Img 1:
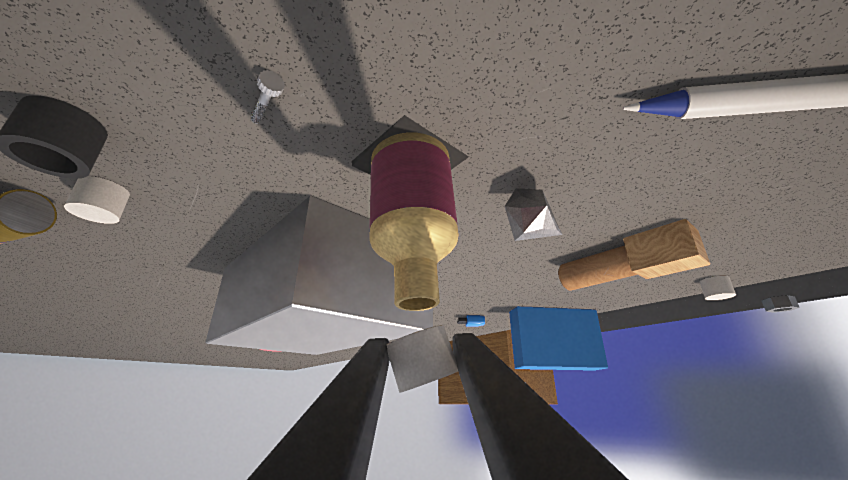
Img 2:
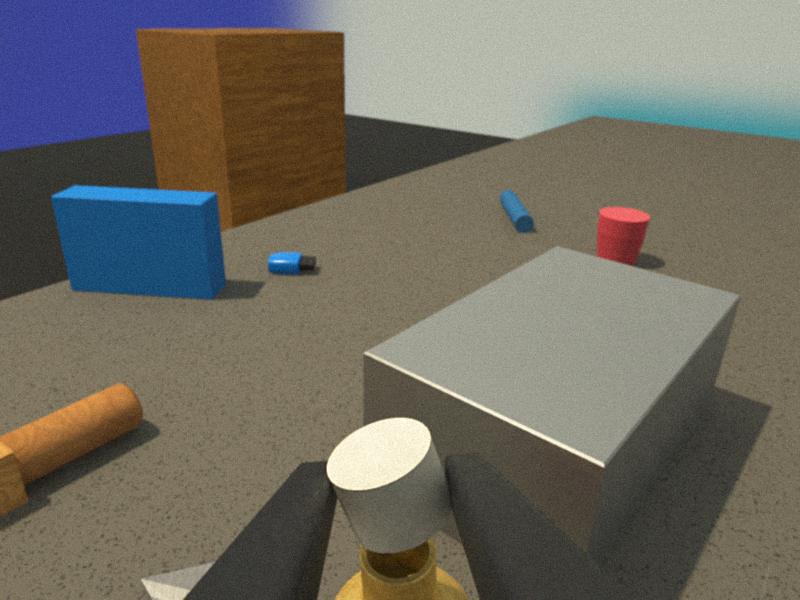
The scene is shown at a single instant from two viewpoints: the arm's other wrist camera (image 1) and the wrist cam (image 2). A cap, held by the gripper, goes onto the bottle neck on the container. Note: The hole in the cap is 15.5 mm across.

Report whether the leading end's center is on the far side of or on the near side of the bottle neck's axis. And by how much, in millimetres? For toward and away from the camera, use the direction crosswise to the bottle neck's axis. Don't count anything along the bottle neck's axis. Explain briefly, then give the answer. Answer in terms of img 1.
Img 1: leading end at (414, 335), bottle neck at (417, 304)
Img 2: leading end at (403, 512), bottle neck at (397, 550)
Let g be the gap along the axis, d the offset away from img 1's camera, and s the offset to the right in img 1
s ≈ -1.2 mm
In img 1 it looks 9.2 mm out along the axis: 0.95 g + 0.32 d = 9.2
In img 2 it looks 6.0 mm out along the axis: 0.62 g + 0.79 d = 6.0
Solving: g = 9.7 mm, d = 0.0 mm
Answer: 0.0 mm
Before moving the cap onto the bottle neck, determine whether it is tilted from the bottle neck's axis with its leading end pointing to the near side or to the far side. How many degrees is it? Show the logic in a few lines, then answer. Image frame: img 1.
Leading end at (414, 335)
10 mm back along its center line: (425, 369)
If it were straight, that would be at (416, 370)
The difference has a component of 0.8 px to the far side
At about 0.57 px/mm, that's 0.8 / 0.57 = 1.4 mm
Its tail end leans asin(1.4 / 10) = 8° that way, so its leading end points to the near side
Answer: 8° to the near side
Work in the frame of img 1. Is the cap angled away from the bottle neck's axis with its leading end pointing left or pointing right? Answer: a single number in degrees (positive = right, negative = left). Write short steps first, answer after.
Leading end at (414, 335)
10 mm back along its center line: (425, 369)
If it were straight, that would be at (416, 370)
The difference has a component of 9.5 px right
At about 3.46 px/mm, that's 9.5 / 3.46 = 2.7 mm
Its tail end leans asin(2.7 / 10) = 16° that way, so its leading end points left
Answer: -16
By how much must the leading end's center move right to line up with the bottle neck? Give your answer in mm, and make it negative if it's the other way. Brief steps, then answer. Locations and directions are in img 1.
Leading end at (414, 335), bottle neck at (417, 304)
Gap along the axis ≈ 9.8 mm
Pushed straight on, it lands at (413, 304)
Its miss has a component of 3.9 px left
Scale that way ≈ 3.18 px/mm
Offset = 3.9 / 3.18 = 1.2 mm
Answer: +1.2
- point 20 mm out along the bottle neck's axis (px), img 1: (420, 371)
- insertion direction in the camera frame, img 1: [-0.06, -0.87, 0.48]
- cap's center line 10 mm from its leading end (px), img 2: (385, 468)
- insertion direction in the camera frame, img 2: [0.03, 0.87, 0.49]
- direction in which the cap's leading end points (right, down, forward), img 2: [0.31, 0.89, 0.34]
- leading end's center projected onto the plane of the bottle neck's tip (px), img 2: (404, 550)
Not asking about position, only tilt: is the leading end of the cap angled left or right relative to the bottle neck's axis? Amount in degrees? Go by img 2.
16° right
